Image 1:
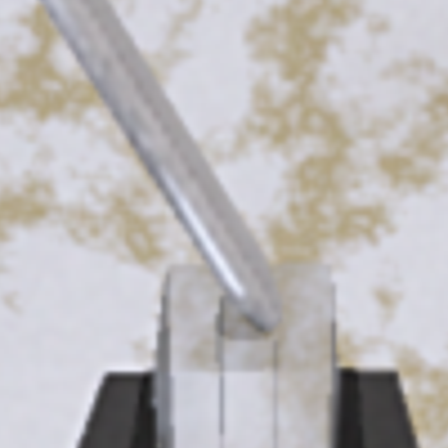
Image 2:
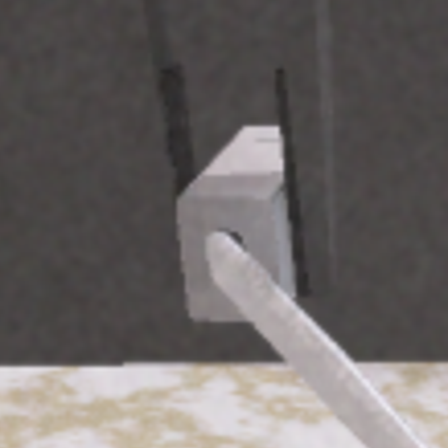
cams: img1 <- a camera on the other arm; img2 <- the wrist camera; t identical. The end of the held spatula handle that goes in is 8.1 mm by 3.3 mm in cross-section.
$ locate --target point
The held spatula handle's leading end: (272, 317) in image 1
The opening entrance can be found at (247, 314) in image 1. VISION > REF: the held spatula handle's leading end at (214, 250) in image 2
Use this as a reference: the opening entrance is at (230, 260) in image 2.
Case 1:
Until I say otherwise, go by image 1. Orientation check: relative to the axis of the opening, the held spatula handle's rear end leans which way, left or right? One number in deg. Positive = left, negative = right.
+29

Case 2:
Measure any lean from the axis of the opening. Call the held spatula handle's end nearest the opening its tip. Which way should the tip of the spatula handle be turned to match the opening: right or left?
Left

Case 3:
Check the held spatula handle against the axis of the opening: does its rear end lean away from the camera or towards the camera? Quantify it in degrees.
away, 2 degrees

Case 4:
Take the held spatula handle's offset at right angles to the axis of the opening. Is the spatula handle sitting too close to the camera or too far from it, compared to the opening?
Too close

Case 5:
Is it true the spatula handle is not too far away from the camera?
Yes
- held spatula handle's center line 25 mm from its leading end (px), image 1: (112, 61)
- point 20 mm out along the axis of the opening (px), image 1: (242, 86)
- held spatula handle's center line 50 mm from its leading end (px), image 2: (322, 366)
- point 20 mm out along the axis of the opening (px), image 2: (197, 304)
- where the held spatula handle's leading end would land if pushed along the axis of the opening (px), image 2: (215, 248)
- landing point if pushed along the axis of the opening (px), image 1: (272, 324)

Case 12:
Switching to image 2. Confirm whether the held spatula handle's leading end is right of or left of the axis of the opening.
left

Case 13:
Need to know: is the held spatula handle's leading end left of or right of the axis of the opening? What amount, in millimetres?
left, 2 mm

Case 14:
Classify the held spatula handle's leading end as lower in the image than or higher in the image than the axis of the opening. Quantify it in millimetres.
higher, 2 mm

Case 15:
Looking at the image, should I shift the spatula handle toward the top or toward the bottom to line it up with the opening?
Shift it toward the bottom of the image.
